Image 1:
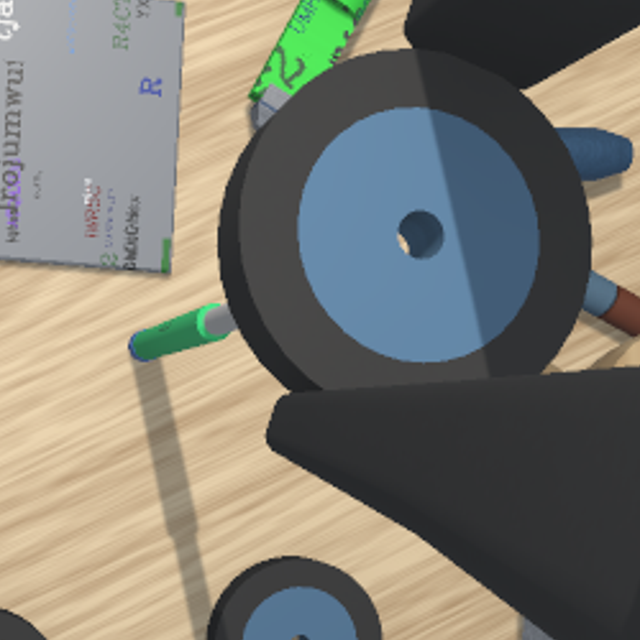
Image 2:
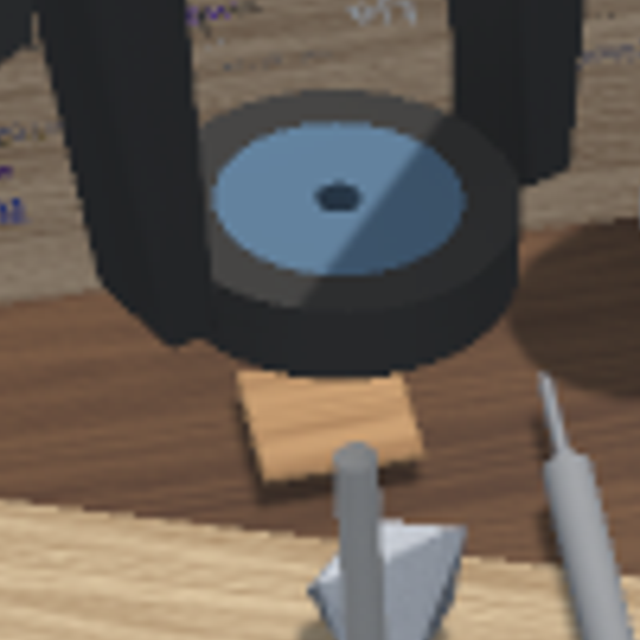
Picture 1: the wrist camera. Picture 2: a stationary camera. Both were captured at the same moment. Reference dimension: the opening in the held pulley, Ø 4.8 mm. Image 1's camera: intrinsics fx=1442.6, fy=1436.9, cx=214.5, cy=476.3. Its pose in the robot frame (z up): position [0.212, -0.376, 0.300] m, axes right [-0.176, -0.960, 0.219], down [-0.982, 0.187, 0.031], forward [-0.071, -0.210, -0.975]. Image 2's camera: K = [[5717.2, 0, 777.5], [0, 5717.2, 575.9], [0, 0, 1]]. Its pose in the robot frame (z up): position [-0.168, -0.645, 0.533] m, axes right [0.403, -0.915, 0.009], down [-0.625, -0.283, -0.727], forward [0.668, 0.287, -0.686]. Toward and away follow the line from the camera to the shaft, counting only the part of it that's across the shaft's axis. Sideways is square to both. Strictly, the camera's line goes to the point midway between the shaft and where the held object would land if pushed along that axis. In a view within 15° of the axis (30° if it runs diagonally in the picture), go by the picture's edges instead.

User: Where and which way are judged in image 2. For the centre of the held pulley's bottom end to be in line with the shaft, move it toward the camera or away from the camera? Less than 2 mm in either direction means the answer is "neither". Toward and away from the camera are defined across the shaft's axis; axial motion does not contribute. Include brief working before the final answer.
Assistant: Image 2: leading end at (338, 271), shaft at (355, 449)
Image 1: leading end at (387, 252), shaft at (334, 281)
Let g be the gap along the axis, d the offset away from image 2's camera, and s the offset to the right in image 2
s ≈ -0.7 mm
In image 2 it looks 18.2 mm out along the axis: 0.74 g + 0.67 d = 18.2
In image 1 it looks -1.2 mm across the axis (down is positive): -0.94 d - 0.35 s = -1.2
Solving: g = 23.2 mm, d = 1.5 mm
=> neither
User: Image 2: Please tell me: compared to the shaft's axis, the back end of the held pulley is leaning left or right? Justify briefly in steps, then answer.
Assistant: Leading end at (338, 271)
10 mm back along its center line: (339, 193)
If it were straight, that would be at (333, 195)
The difference has a component of 5.4 px right
At about 9.99 px/mm, that's 5.4 / 9.99 = 0.5 mm
Its back end leans asin(0.5 / 10) = 3° that way, so its leading end points left
=> Right
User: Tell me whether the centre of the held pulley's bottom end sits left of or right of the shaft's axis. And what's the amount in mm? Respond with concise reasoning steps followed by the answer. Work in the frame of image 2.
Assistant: Leading end at (338, 271), shaft at (355, 449)
Gap along the axis ≈ 23.0 mm
Pushed straight on, it lands at (347, 440)
Its miss has a component of 7.0 px left
Scale that way ≈ 9.62 px/mm
Offset = 7.0 / 9.62 = 0.7 mm
=> Left, 0.7 mm
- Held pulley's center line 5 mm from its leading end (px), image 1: (404, 243)
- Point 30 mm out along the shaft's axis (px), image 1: (425, 251)
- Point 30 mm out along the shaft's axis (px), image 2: (342, 228)
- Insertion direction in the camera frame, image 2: [-0.01, 0.73, 0.69]
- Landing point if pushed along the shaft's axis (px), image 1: (322, 275)
